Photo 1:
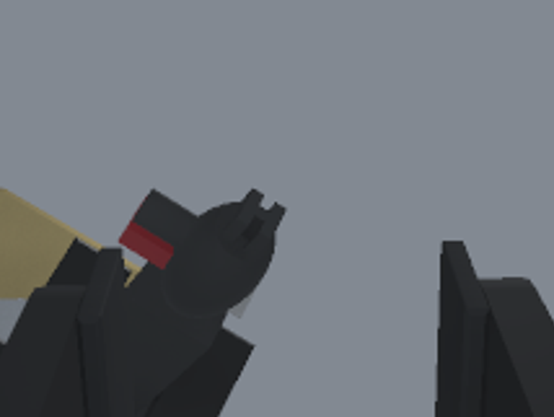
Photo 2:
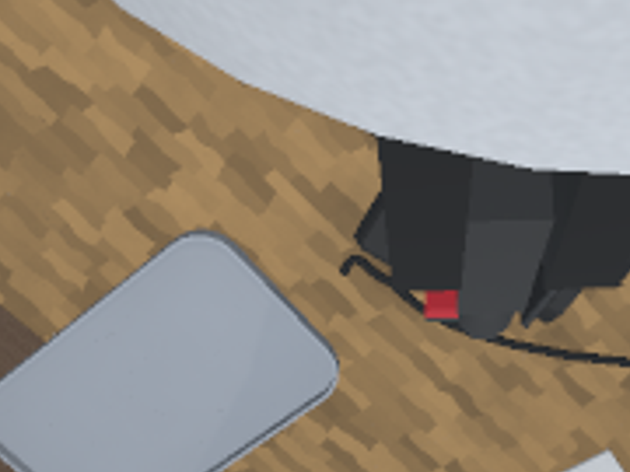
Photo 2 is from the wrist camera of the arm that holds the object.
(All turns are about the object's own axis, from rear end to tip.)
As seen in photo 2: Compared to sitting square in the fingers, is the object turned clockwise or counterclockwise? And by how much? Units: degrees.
0 degrees

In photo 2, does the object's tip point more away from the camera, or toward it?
away
